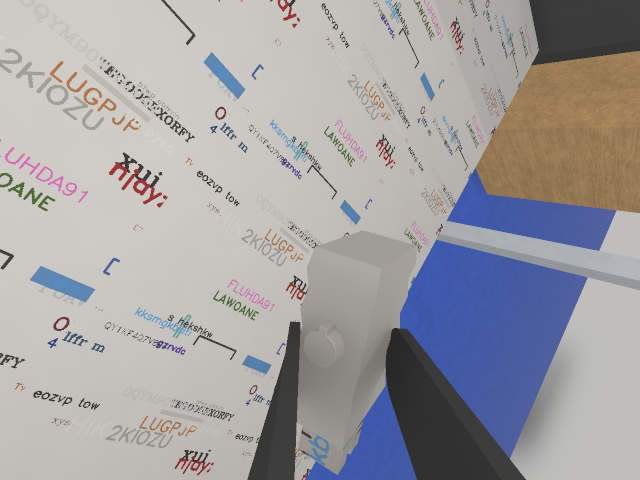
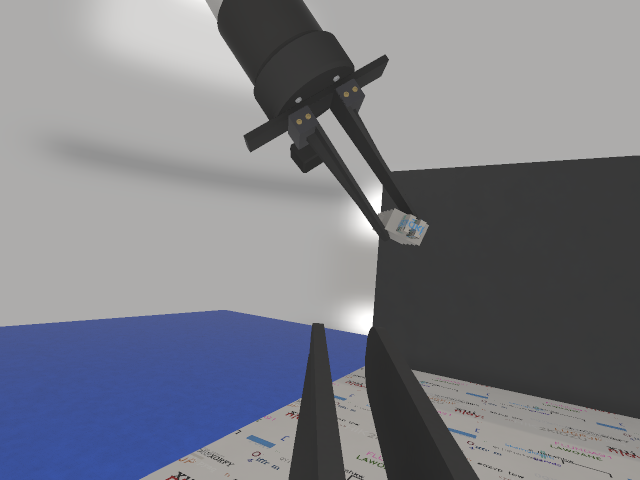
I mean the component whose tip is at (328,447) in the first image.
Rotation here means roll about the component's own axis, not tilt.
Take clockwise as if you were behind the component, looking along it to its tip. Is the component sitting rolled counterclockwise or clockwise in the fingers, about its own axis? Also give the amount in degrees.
clockwise, 32 degrees
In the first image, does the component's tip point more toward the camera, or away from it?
away
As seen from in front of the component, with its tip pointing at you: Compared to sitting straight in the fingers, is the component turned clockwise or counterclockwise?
counterclockwise
